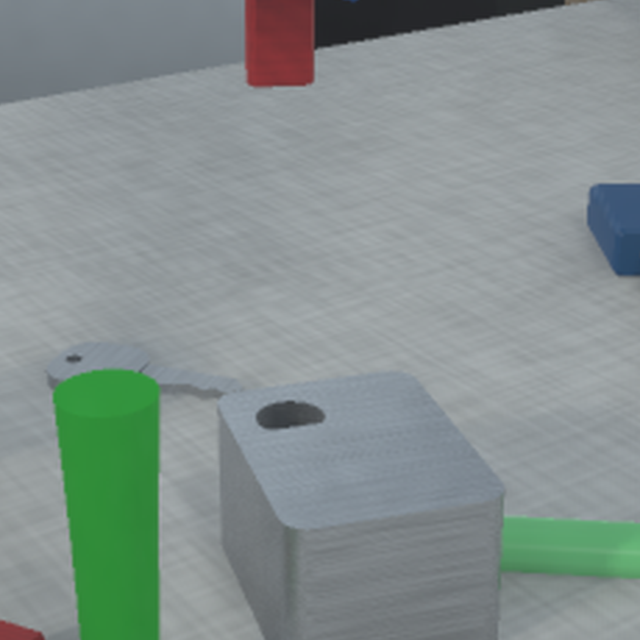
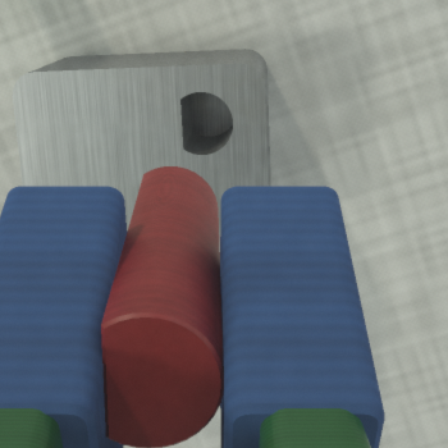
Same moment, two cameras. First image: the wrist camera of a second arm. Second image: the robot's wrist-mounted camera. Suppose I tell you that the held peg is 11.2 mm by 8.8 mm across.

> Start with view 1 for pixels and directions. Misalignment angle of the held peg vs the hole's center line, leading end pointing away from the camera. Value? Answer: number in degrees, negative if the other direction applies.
-5

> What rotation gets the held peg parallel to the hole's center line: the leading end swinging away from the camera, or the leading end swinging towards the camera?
Away

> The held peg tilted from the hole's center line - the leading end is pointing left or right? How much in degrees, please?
1° left

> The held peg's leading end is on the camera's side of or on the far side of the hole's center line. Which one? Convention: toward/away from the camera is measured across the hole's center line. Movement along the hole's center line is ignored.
Far side

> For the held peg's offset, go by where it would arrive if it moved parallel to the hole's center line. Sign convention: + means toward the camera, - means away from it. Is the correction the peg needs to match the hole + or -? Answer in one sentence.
The correction is +.
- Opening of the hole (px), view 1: [290, 417]
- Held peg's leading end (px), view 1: [279, 83]
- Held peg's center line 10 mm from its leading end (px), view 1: [279, 22]
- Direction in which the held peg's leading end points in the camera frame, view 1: [0.00, 0.96, 0.27]
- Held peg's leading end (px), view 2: [171, 210]
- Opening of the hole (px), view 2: [201, 123]
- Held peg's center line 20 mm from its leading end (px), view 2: [162, 277]
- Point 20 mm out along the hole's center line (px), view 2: [190, 145]
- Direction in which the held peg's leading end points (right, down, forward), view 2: [0.00, -0.30, 0.96]
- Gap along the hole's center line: 60.1 mm
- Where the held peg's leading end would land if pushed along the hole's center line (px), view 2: [211, 120]
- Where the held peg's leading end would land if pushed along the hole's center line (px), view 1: [283, 412]

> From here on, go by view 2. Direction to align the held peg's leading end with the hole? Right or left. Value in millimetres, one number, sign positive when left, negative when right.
2.0

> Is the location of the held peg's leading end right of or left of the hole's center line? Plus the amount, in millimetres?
2.0 mm right

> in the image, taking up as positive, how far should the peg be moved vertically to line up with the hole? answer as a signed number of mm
-0.7 mm

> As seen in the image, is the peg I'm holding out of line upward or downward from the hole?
upward
